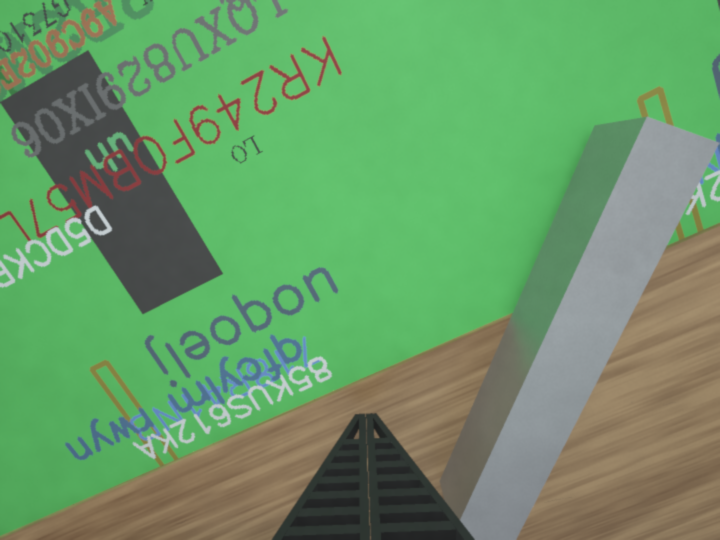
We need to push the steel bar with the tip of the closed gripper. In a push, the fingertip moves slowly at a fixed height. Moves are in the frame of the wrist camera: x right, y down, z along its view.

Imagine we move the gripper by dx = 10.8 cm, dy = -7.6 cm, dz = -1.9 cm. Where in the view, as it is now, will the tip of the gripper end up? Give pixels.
(635, 244)

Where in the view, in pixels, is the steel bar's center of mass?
(551, 346)

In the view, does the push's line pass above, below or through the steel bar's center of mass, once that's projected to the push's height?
Above it

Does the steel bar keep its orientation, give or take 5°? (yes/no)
no
